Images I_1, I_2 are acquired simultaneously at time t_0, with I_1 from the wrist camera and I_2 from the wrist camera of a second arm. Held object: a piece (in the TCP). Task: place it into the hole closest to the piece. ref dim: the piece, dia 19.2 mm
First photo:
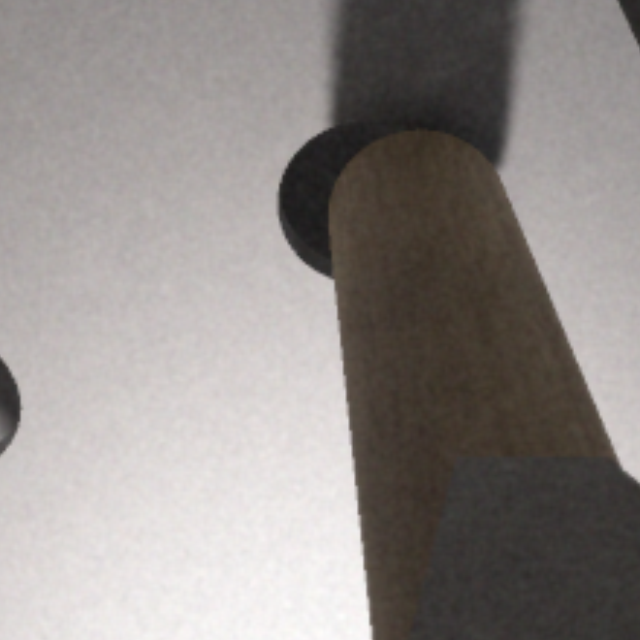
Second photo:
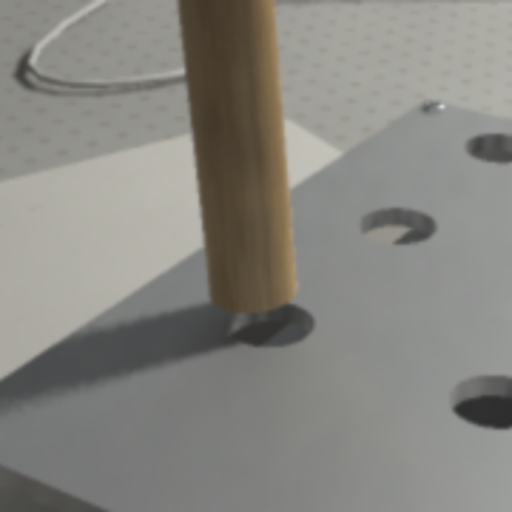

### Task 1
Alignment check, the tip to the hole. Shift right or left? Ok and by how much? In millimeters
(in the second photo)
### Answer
right, 3.5 mm
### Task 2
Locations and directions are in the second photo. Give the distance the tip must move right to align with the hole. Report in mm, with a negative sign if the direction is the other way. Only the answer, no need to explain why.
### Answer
+3.5
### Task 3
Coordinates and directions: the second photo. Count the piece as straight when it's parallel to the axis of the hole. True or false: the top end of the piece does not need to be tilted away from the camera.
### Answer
True
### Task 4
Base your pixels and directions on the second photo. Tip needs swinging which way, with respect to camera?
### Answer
Away from the camera.
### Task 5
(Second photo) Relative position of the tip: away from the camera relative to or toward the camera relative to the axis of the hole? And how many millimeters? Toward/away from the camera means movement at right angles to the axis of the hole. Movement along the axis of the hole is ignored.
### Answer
away, 4.4 mm
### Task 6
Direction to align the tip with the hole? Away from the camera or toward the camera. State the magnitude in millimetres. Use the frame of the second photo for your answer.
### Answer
toward, 4.4 mm
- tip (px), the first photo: (418, 216)
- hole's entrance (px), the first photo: (365, 204)
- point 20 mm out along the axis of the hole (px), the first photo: (366, 279)
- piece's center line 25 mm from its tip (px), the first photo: (441, 306)
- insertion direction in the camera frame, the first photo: [0.05, -0.35, 0.94]
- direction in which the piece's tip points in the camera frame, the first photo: [0.00, -0.31, 0.95]
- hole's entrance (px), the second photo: (270, 323)
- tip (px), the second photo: (253, 291)
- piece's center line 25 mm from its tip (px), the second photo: (243, 188)
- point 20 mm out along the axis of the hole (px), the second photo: (268, 243)
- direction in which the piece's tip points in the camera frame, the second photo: [0.03, 0.88, 0.47]
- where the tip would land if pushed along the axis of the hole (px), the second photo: (254, 314)
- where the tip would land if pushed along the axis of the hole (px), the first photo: (416, 196)
